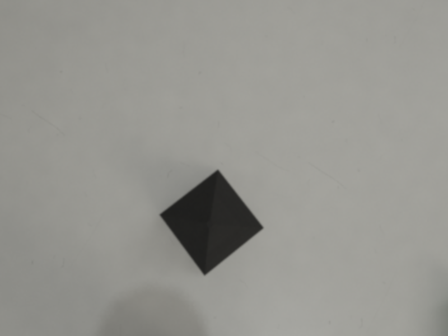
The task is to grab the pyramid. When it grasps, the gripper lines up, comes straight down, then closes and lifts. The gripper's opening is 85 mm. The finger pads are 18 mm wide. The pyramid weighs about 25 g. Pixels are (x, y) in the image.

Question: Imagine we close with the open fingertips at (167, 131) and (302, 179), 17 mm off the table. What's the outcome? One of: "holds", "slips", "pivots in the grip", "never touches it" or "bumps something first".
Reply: never touches it
